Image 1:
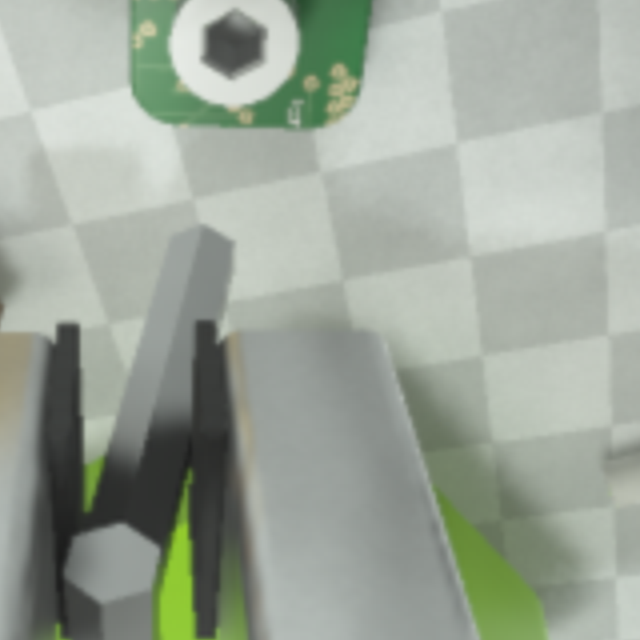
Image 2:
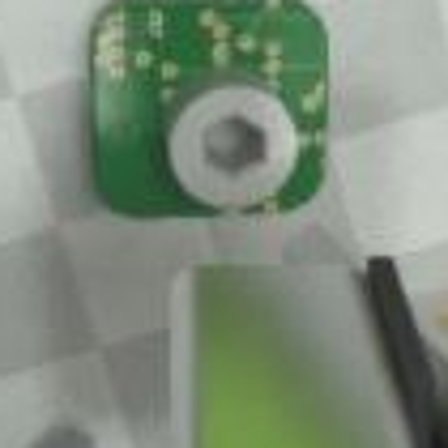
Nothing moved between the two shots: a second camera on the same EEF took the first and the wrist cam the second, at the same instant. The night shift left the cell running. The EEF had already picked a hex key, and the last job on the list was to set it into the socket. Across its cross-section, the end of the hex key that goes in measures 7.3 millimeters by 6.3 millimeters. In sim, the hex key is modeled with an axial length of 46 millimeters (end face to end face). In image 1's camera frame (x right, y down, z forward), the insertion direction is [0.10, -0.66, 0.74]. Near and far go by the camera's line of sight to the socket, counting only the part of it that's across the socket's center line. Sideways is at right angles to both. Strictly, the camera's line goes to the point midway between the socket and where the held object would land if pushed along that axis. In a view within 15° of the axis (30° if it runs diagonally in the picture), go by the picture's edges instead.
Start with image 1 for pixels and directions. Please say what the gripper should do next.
Tilt the hex key's rear end 6° right and 4° towards the camera, pivoting on its tip. Shift the hex key 1.5 mm right and 4.0 mm towards the camera. Then push it straight in.

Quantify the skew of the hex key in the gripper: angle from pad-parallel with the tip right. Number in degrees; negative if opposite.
11
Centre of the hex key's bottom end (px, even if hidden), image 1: (203, 251)
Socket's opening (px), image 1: (233, 45)
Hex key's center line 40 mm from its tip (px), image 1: (119, 570)
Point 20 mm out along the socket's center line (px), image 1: (228, 120)
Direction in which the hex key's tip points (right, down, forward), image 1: [0.20, -0.70, 0.68]
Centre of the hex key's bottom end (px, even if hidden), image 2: (315, 258)
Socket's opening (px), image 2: (234, 148)
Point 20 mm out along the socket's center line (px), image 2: (260, 212)
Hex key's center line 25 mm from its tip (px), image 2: (426, 387)
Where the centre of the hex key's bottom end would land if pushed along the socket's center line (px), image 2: (247, 116)
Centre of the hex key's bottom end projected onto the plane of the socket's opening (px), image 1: (219, 76)
